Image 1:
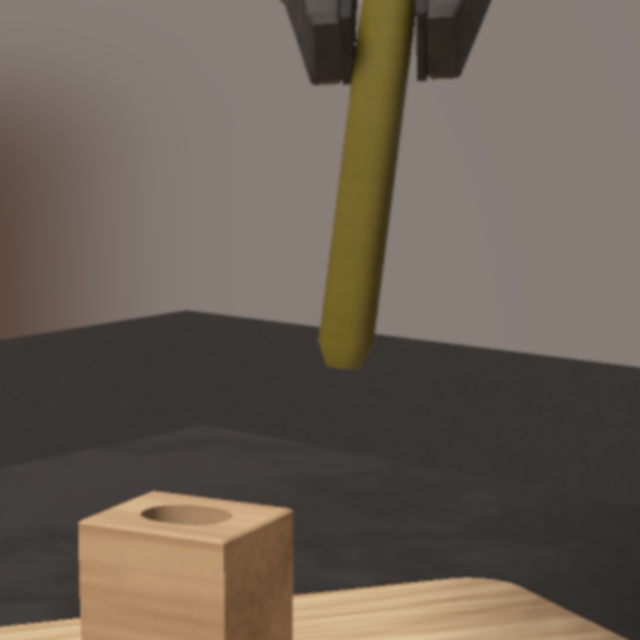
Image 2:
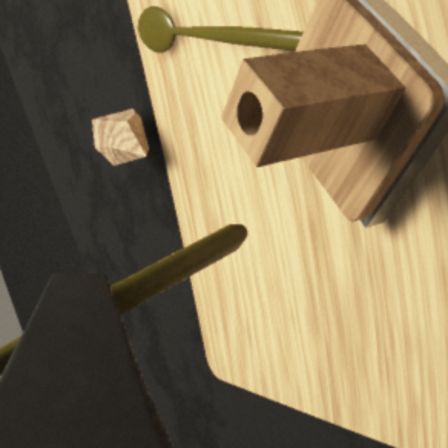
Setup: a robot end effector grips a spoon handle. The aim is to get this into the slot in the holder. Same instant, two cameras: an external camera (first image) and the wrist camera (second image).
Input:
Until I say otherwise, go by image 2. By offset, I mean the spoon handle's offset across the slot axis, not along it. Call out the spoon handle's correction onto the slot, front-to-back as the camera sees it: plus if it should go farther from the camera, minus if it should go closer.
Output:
+9.4 mm
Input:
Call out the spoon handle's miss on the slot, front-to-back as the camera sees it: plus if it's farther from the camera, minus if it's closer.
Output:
-9.4 mm
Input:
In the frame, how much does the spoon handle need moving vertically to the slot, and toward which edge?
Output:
33.3 mm, toward the top edge
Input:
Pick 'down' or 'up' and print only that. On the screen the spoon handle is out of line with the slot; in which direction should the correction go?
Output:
up
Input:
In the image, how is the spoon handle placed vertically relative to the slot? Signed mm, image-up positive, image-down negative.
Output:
-33.3 mm
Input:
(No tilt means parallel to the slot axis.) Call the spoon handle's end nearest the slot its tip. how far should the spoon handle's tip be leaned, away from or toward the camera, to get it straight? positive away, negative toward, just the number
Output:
-2°
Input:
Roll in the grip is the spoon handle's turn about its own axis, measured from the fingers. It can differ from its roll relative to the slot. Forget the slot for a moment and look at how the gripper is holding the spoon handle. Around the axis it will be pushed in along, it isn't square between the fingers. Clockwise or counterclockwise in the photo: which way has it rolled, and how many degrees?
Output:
clockwise, 20 degrees
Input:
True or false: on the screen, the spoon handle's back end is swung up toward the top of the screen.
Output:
False
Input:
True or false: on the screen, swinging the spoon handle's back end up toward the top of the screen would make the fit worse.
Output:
False
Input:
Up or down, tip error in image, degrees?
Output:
Up 10°
